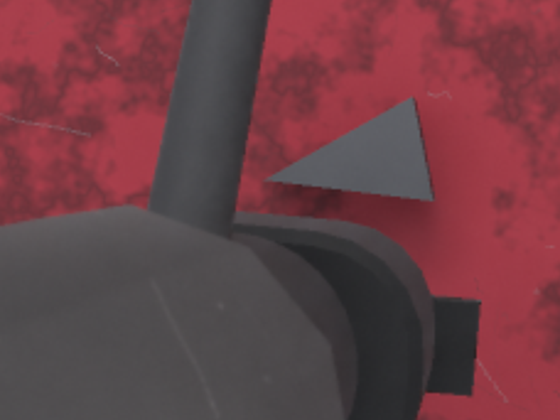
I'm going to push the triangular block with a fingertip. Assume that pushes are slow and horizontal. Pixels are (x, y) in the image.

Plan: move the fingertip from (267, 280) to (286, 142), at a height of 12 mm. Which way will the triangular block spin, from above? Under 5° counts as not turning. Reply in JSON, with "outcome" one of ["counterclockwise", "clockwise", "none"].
{"outcome": "clockwise"}
